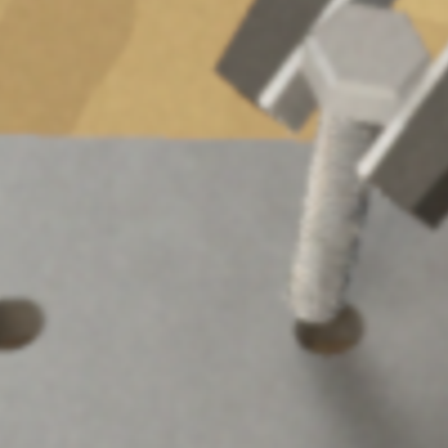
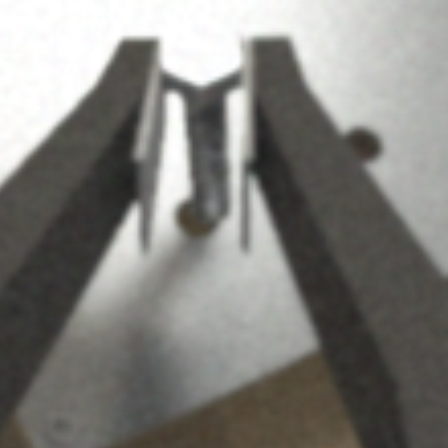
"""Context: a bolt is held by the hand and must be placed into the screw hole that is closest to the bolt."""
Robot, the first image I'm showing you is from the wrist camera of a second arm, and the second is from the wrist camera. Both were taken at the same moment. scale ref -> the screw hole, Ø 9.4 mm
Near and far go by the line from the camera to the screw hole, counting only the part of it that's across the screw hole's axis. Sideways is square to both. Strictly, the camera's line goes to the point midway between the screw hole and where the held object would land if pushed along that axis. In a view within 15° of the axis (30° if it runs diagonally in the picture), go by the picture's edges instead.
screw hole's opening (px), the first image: (329, 327)
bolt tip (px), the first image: (314, 296)
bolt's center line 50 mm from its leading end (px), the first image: (364, 71)
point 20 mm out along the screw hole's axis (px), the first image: (313, 225)
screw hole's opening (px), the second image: (196, 217)
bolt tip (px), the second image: (212, 207)
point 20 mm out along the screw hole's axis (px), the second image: (223, 172)
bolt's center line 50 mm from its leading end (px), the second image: (202, 66)
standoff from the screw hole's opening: 5 mm
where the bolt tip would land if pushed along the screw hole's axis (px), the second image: (205, 218)
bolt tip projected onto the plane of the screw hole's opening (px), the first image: (319, 322)
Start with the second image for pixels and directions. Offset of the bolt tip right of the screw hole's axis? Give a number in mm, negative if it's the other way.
2
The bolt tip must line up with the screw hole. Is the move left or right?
left
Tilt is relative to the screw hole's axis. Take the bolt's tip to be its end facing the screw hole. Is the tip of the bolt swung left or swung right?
It's swung right.
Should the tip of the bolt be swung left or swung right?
It should be swung left.
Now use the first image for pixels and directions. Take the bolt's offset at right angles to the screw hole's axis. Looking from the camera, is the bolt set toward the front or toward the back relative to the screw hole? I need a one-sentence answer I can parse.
It is set toward the back.
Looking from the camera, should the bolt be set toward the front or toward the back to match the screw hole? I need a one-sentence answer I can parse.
It should be set toward the front.
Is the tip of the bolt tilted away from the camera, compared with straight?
Yes
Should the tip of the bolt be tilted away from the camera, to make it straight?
No
